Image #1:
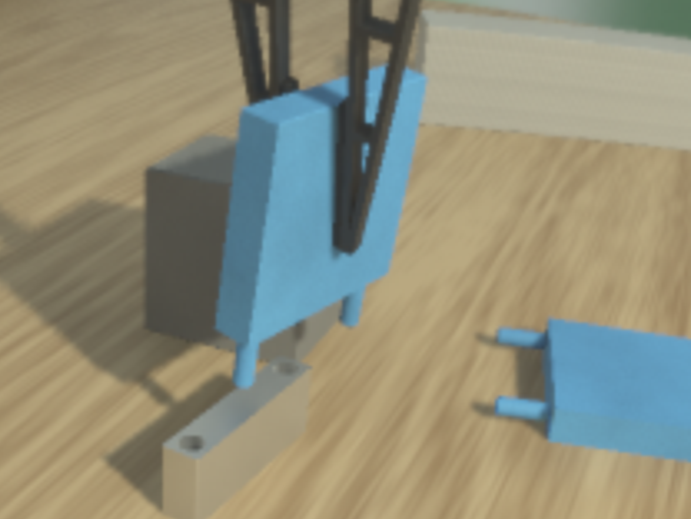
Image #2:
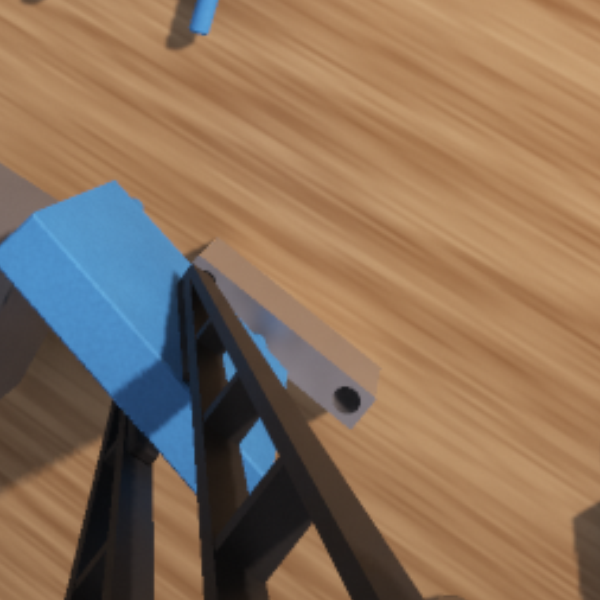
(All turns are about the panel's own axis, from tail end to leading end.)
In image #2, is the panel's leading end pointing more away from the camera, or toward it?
away
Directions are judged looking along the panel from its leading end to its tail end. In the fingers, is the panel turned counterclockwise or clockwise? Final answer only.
counterclockwise
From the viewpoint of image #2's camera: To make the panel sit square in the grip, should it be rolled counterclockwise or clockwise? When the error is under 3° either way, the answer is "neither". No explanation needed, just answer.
counterclockwise
